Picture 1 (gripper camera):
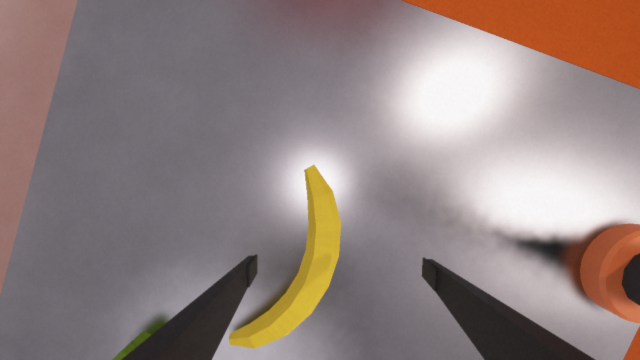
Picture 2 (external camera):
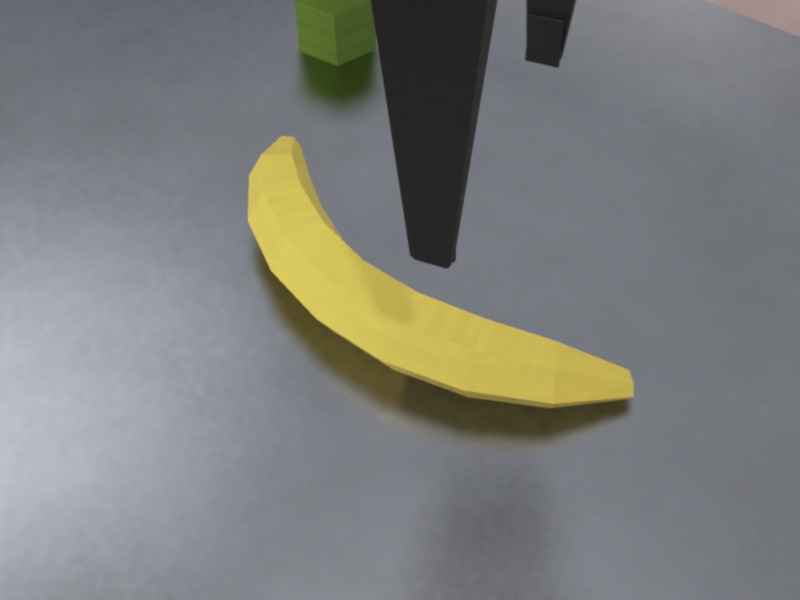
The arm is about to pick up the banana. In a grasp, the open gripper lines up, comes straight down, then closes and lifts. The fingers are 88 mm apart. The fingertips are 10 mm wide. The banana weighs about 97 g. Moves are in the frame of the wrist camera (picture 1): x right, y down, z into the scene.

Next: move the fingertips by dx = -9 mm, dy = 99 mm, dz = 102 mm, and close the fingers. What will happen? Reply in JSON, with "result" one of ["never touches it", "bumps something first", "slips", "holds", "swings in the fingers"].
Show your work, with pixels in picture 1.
Open fingertips: (275, 332) and (368, 335)
Their height above the table: 17 mm
Way in: a finger hits the banana at (273, 333).
Answer: {"result": "bumps something first"}

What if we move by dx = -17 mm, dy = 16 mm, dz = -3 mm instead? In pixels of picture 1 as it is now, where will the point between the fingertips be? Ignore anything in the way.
(308, 297)

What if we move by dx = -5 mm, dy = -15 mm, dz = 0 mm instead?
(330, 237)
